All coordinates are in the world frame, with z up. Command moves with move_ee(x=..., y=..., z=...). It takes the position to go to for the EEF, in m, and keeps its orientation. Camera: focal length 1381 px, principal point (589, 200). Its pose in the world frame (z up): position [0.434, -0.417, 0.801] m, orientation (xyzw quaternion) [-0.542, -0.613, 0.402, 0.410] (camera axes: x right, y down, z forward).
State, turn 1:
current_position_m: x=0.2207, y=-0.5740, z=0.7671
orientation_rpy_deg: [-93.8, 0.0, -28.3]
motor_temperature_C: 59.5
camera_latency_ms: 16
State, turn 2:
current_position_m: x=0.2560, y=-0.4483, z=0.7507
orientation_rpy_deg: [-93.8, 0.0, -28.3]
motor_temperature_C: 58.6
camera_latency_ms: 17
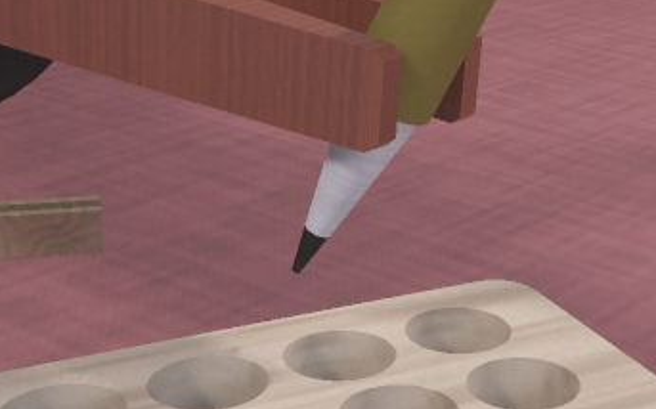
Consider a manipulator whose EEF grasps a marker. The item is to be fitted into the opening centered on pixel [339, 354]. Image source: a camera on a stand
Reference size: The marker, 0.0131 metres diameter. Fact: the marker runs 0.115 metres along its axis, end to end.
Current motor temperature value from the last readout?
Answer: 58.6 C
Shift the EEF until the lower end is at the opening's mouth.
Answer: move_ee(x=0.2611, y=-0.4405, z=0.7405)
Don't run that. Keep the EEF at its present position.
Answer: move_ee(x=0.2560, y=-0.4483, z=0.7507)
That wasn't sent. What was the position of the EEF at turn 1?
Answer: x=0.2207, y=-0.5740, z=0.7671
